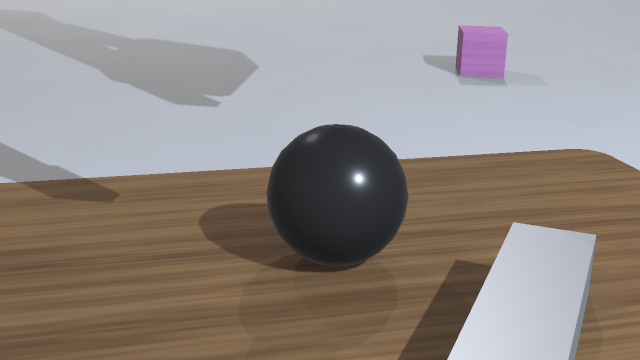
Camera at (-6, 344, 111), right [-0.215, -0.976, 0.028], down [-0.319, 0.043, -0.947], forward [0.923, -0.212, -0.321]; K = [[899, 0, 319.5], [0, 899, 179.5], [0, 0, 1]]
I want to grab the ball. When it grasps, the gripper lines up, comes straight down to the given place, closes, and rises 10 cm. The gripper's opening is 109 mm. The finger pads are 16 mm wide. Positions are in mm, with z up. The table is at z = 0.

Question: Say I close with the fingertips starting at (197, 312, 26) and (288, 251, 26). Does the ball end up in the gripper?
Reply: Yes.
